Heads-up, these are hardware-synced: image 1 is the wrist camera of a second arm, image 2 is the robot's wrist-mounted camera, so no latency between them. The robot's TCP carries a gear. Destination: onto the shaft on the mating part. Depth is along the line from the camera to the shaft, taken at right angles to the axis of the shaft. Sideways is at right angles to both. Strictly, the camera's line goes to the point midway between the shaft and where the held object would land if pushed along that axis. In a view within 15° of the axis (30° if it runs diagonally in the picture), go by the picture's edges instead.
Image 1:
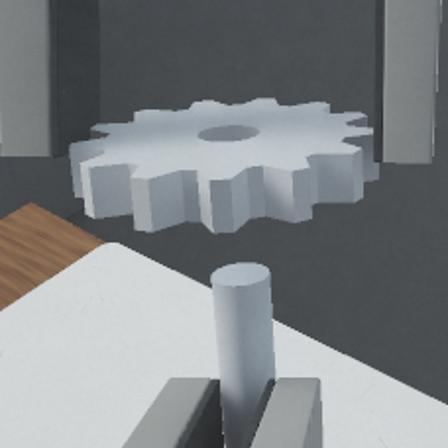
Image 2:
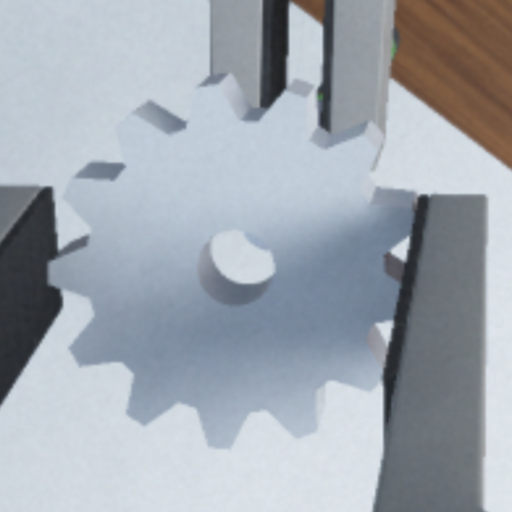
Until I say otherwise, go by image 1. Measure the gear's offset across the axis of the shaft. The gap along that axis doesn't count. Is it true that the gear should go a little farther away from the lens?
Yes
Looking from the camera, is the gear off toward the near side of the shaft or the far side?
Near side
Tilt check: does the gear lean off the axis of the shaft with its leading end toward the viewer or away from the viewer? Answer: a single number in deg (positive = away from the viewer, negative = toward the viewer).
0.0
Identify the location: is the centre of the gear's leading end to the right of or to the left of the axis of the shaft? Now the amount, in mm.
0 mm
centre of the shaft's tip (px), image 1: (240, 274)
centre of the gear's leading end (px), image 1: (232, 179)
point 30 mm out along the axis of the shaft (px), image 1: (227, 87)
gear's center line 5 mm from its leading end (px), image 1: (229, 148)
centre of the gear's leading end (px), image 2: (247, 247)
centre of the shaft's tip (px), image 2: (271, 218)
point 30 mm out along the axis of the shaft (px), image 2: (222, 301)
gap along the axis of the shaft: 16 mm
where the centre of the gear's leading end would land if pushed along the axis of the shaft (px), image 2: (271, 208)
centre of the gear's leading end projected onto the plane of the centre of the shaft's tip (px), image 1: (238, 278)
